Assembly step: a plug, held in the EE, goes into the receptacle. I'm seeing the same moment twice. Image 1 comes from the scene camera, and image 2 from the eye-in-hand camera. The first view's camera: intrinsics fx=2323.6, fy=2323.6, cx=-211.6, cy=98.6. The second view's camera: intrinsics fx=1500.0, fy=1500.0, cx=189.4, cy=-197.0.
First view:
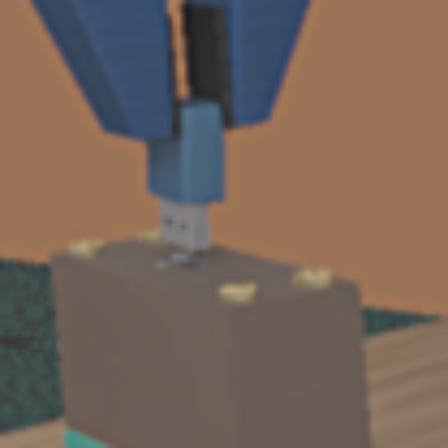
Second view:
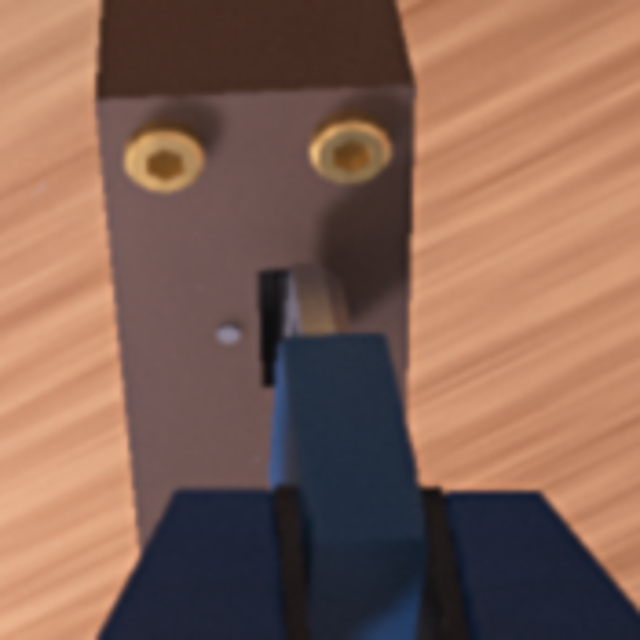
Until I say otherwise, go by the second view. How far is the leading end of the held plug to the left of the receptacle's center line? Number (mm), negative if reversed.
-2.1
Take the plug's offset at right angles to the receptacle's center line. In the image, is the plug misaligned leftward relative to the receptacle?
No
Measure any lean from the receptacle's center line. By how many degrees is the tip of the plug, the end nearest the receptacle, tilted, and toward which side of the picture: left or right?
3° to the left
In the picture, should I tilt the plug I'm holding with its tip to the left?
No
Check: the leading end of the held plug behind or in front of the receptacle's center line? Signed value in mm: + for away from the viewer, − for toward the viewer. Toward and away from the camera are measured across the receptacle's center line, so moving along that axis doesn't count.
-3.1
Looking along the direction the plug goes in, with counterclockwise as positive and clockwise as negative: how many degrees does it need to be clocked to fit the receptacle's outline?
4°
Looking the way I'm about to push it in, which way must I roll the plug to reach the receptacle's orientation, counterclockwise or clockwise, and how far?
Counterclockwise, 4°.
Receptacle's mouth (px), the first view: (188, 260)
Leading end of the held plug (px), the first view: (187, 245)
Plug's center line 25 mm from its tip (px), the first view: (183, 113)
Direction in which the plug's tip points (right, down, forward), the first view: [0.05, 0.99, 0.11]
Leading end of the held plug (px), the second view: (311, 320)
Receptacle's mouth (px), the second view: (288, 328)
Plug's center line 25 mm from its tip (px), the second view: (357, 584)
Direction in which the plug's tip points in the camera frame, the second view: [-0.06, -0.47, 0.88]
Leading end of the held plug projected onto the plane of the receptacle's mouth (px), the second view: (309, 301)
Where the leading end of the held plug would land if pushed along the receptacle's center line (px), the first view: (188, 256)
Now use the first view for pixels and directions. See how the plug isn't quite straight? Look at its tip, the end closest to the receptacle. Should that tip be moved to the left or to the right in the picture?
Right
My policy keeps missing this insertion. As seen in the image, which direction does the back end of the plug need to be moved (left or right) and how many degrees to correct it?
Left, 3 degrees
